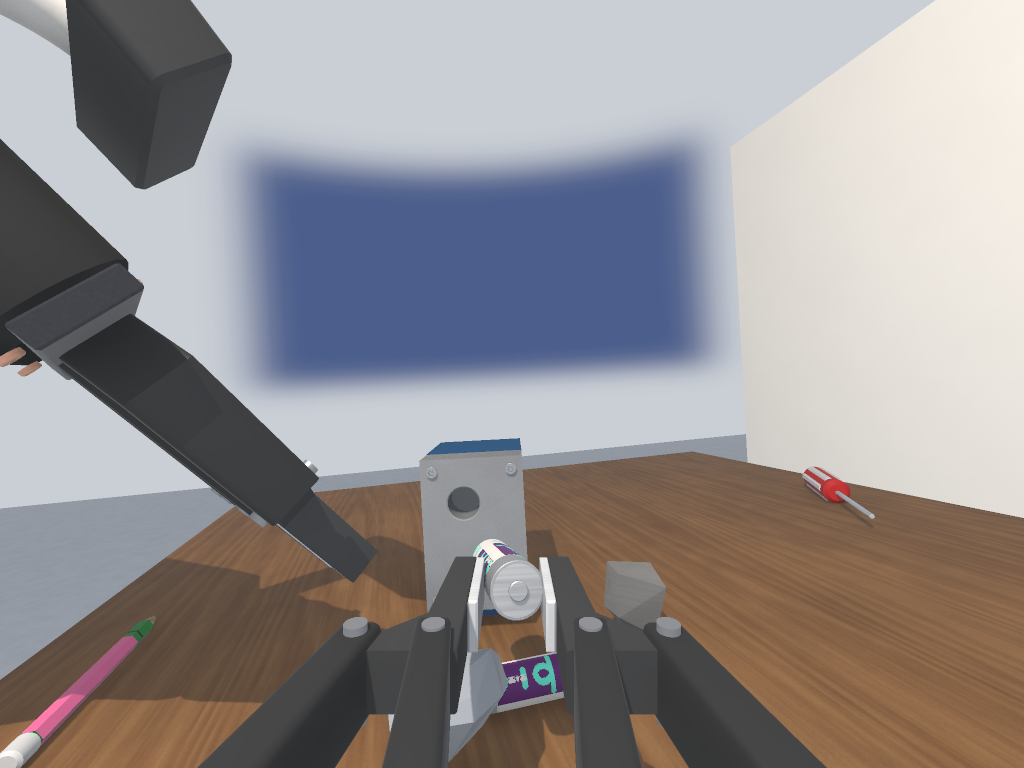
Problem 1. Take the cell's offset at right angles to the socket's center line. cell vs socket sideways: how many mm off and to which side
16.6 mm, right
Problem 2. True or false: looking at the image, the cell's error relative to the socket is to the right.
True
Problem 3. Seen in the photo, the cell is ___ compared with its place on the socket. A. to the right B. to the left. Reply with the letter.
A
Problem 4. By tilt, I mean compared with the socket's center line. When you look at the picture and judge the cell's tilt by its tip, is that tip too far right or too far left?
The tip is too far left.
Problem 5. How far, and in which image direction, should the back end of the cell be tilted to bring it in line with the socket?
7° to the left
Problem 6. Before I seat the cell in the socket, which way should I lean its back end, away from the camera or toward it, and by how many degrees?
Away from the camera, by 15 degrees.
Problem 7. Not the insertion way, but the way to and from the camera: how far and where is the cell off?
4.5 mm too far from the camera
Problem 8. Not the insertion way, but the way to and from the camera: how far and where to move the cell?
4.5 mm closer to the camera
